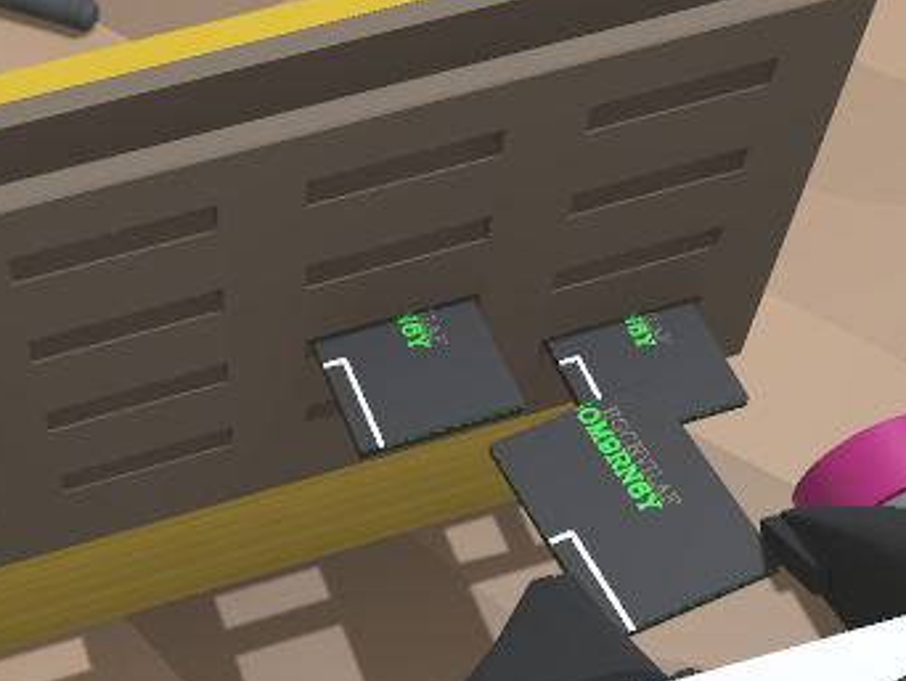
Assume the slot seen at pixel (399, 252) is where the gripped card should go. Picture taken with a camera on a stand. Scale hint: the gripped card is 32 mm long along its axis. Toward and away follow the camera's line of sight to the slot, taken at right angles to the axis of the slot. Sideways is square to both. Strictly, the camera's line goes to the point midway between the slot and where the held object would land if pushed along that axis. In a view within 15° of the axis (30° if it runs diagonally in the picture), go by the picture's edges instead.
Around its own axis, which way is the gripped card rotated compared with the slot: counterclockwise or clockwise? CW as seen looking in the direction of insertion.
Counterclockwise
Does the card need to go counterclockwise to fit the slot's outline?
No
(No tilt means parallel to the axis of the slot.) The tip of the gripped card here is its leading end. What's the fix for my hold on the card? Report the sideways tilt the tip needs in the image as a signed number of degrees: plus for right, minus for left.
5°
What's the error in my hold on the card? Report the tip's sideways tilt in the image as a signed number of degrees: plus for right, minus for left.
-5°
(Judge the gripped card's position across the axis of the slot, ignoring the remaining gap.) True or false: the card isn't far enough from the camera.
False
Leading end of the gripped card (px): (568, 414)
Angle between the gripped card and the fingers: 33°
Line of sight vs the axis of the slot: 54°
